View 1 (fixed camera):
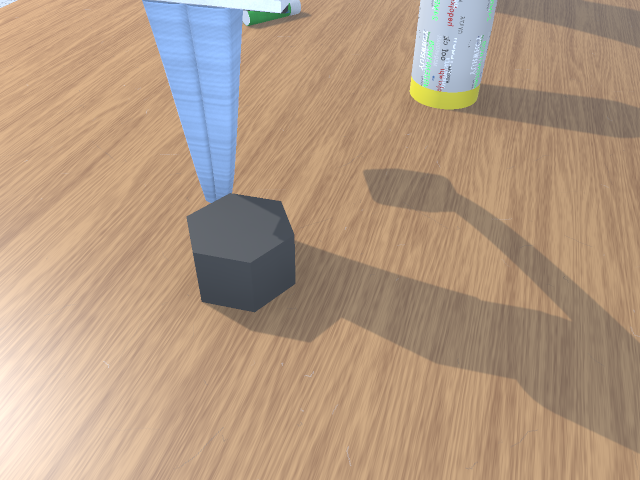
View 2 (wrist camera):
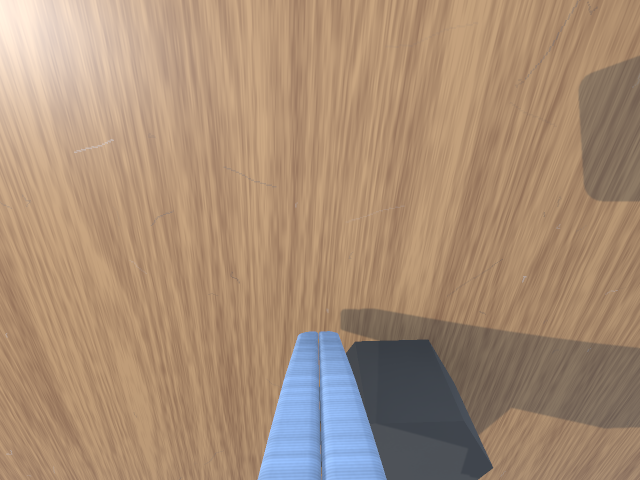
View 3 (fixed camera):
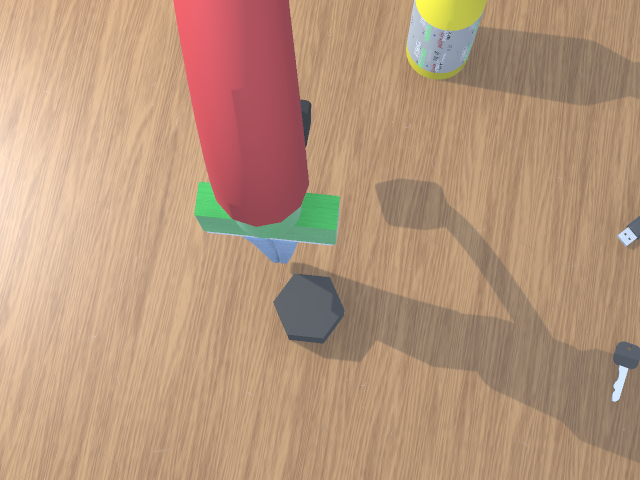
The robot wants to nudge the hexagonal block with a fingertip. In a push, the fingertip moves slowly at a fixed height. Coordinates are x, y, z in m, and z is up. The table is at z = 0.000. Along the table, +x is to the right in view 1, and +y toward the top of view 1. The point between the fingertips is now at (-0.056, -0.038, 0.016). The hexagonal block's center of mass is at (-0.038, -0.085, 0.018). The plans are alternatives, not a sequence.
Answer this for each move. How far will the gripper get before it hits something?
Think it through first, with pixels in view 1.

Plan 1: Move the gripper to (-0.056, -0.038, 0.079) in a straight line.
Path of the gripper's tip: (219, 200) to (207, 104)
Height above the table: 0.016 m to 0.079 m
Nothing is in the way.
Answer: All the way

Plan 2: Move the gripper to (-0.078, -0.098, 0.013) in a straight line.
Path of the gripper's tip: (219, 200) to (164, 273)
Height above the table: 0.016 m to 0.013 m
After 0.024 m, a finger hits the hexagonal block at (209, 203).
Answer: About 0.024 m

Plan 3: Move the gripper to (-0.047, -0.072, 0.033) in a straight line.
Path of the gripper's tip: (219, 200) to (224, 212)
Height above the table: 0.016 m to 0.033 m
After 0.016 m, a finger hits the hexagonal block at (229, 194).
Answer: About 0.016 m

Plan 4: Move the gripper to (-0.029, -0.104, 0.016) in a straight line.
Path of the gripper's tip: (219, 200) to (254, 277)
Height above the table: 0.016 m to 0.016 m
After 0.013 m, a finger hits the hexagonal block at (230, 193).
Answer: About 0.013 m
